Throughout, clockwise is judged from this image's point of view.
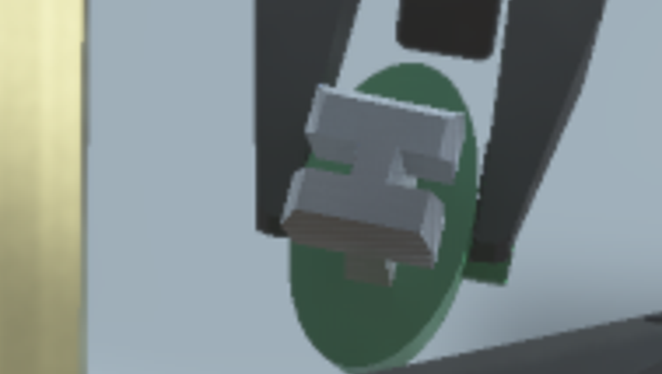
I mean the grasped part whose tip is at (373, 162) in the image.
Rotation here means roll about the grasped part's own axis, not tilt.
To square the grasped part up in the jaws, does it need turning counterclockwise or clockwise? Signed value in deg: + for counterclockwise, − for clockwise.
+4
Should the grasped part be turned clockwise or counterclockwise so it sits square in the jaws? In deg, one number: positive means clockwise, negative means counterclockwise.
-4
